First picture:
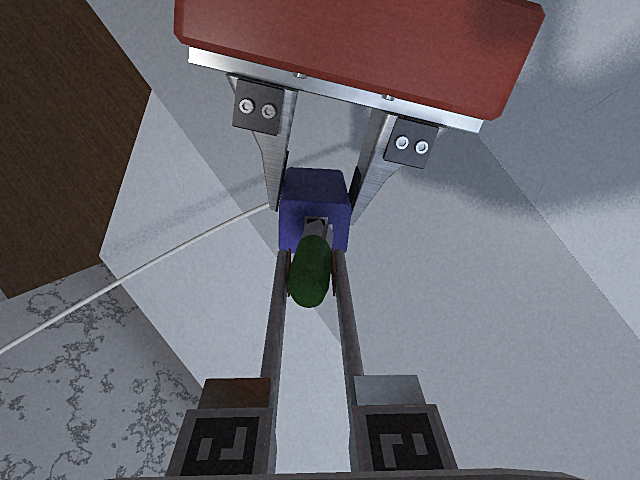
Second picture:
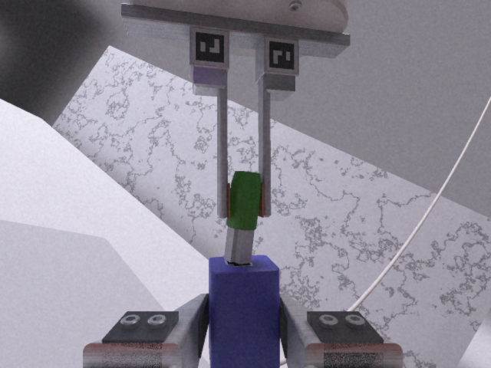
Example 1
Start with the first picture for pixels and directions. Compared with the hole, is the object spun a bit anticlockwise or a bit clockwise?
anticlockwise
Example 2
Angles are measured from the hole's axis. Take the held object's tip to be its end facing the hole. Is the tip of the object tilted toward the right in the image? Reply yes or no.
yes
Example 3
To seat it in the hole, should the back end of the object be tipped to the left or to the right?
right
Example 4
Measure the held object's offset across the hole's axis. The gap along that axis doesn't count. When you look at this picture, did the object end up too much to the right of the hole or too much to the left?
right
